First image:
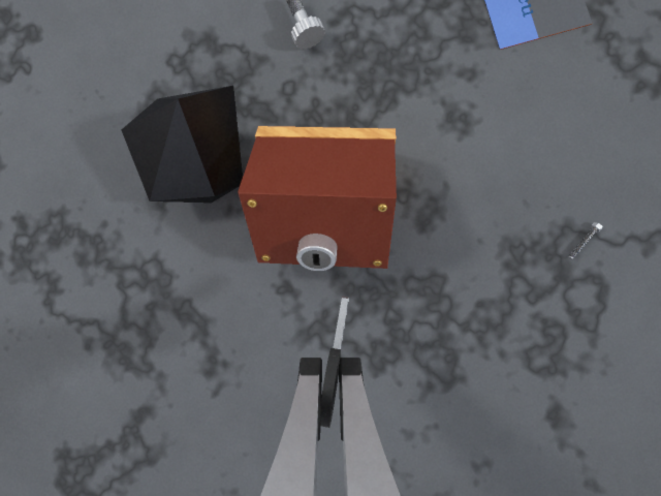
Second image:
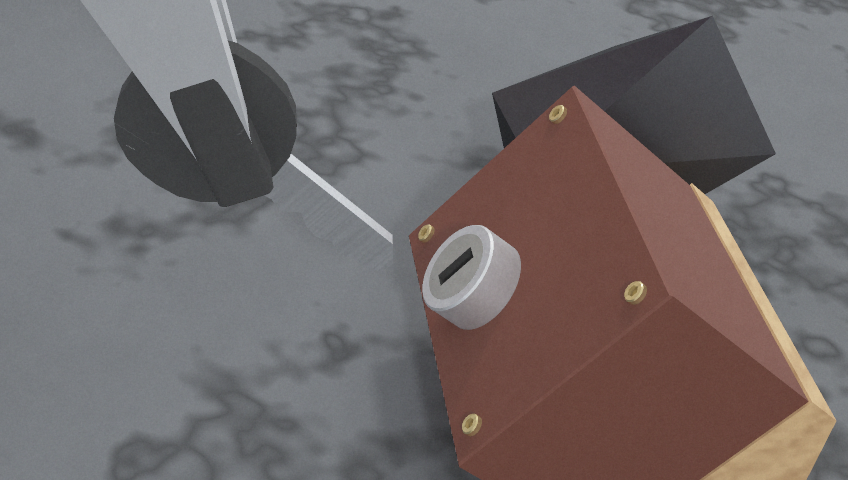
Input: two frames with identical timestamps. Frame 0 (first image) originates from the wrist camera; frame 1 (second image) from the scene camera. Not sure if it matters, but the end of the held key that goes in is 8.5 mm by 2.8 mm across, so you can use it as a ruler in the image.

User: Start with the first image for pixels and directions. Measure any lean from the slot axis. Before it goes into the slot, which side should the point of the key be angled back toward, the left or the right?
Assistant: It should be angled back toward the left.

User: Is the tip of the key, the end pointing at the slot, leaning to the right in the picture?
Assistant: Yes

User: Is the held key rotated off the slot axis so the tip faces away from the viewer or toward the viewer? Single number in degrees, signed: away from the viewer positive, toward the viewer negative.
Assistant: +2

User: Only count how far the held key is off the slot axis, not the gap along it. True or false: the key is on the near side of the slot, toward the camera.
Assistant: True

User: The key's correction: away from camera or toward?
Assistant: Away from the camera.
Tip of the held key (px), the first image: (345, 298)
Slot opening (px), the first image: (316, 259)
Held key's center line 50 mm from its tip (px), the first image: (326, 411)
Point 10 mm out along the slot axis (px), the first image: (313, 276)
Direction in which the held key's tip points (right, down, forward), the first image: [0.16, -0.74, 0.65]
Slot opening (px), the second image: (455, 266)
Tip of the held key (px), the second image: (387, 263)
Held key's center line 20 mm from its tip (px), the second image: (302, 197)
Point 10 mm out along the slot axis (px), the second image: (419, 240)
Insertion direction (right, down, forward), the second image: [0.71, 0.49, 0.51]
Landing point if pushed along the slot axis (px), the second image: (469, 318)
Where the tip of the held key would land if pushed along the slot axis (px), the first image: (348, 260)
